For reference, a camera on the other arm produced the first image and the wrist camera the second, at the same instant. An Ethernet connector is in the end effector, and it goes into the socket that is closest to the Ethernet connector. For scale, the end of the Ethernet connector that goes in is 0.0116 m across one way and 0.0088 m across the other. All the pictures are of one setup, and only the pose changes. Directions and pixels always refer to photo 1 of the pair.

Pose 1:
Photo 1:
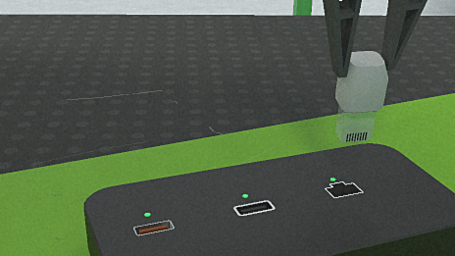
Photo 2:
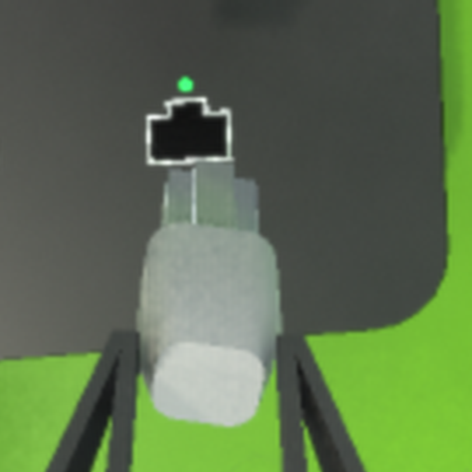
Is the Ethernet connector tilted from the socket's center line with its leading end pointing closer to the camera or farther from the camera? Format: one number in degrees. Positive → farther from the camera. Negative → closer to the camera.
11
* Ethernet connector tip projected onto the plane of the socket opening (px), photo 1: [346, 188]
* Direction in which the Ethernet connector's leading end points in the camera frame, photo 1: [-0.03, 0.77, 0.64]

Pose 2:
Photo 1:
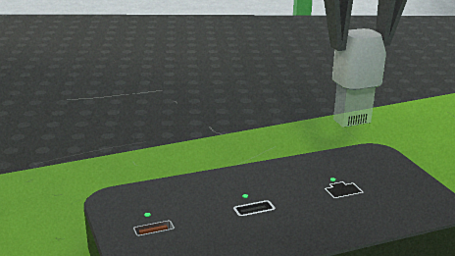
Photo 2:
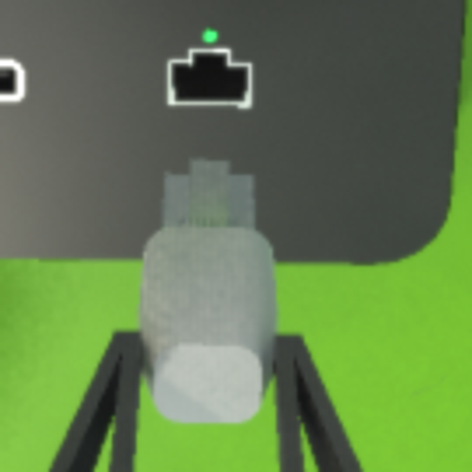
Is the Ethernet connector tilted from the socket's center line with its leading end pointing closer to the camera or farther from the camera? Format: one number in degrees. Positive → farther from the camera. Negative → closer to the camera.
0
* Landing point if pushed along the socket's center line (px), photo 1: [343, 190]
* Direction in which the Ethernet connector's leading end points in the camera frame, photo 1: [-0.03, 0.88, 0.48]

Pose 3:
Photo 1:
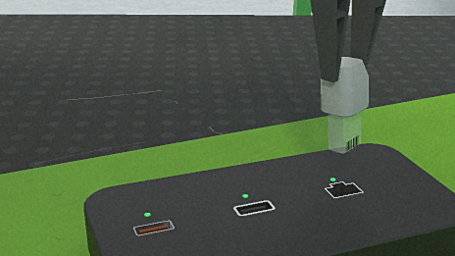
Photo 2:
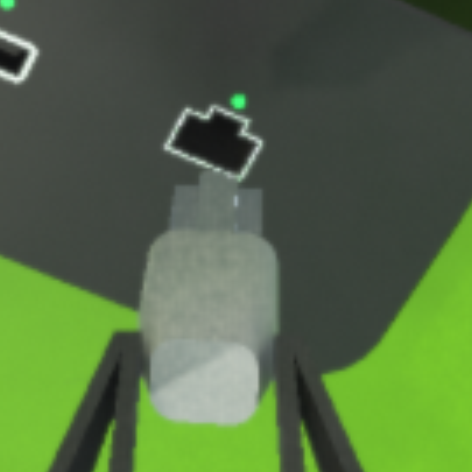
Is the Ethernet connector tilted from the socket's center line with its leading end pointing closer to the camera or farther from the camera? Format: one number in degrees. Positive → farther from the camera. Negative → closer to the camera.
-1
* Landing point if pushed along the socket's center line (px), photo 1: [340, 187]
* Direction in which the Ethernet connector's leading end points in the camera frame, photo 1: [0.07, 0.89, 0.44]

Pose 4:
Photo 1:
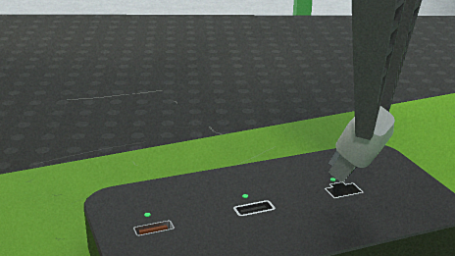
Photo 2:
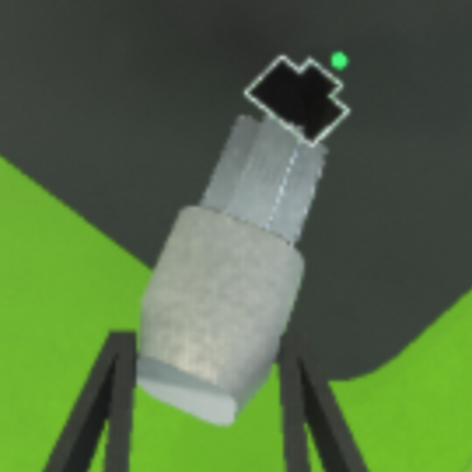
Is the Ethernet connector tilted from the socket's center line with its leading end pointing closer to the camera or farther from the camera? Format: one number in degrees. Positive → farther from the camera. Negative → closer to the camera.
29
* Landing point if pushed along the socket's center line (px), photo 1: [340, 193]
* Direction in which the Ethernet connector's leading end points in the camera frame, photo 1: [-0.21, 0.50, 0.84]

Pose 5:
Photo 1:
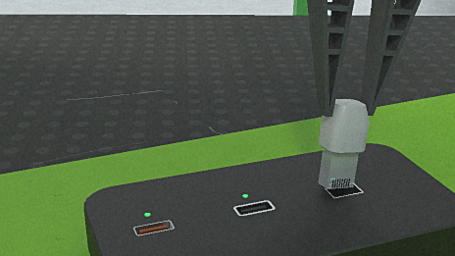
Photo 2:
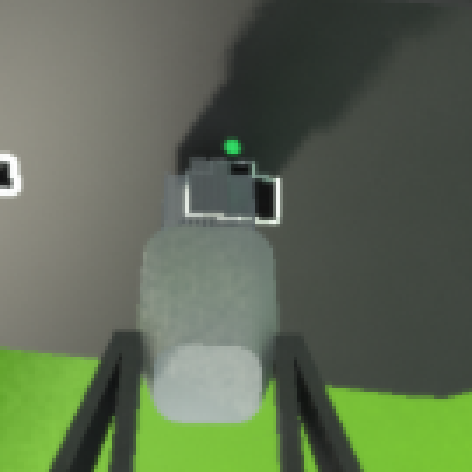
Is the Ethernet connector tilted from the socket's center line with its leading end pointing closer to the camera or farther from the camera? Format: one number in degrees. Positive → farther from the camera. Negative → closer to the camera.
-9
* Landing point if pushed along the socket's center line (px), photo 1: [335, 189]
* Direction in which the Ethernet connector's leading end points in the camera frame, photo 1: [-0.10, 0.94, 0.33]
